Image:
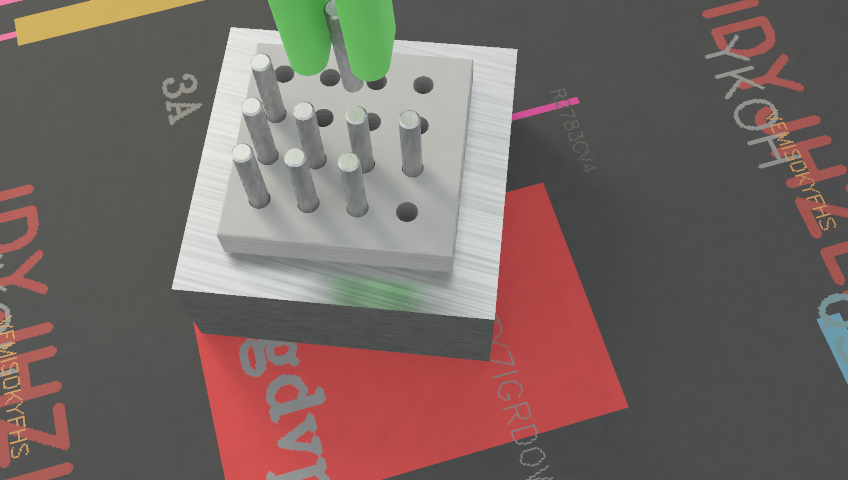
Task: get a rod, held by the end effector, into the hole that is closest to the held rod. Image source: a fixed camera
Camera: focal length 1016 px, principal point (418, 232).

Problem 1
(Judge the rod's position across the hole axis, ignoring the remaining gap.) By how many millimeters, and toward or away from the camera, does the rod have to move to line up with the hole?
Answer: 1 mm away from the camera.
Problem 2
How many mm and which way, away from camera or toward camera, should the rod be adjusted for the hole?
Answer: 1 mm away from the camera.
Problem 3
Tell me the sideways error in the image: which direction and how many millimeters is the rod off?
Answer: Left, 3 mm
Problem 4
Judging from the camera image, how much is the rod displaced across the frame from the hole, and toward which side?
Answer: 3 mm toward the left
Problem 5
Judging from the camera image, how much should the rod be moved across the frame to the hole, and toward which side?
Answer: 3 mm toward the right
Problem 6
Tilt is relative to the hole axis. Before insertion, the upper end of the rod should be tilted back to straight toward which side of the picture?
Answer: Right
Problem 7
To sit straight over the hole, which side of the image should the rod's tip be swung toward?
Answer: Left
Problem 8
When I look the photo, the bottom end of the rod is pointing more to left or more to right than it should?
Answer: right
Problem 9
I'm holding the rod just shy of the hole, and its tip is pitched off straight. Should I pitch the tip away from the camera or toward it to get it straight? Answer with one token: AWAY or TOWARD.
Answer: TOWARD
